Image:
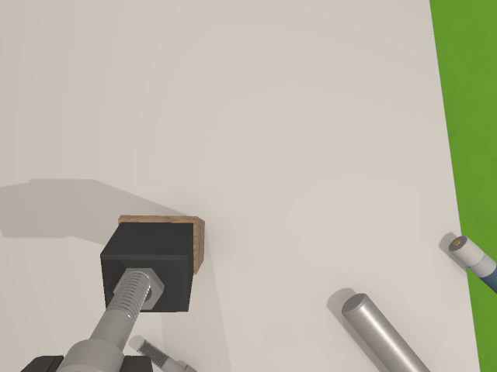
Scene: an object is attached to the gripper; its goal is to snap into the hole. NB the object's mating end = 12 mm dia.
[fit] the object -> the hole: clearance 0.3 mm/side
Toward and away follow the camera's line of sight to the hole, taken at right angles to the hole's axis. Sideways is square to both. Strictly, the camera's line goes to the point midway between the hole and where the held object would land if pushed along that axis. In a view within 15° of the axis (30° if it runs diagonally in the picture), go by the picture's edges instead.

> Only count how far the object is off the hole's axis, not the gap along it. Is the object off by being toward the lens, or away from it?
Toward the lens, 14 mm.
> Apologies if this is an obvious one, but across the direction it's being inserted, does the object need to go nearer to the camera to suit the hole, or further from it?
further
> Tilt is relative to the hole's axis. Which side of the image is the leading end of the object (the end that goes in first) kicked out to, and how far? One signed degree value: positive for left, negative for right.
-4°
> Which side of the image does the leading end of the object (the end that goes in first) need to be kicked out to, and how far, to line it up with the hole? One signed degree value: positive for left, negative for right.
4°
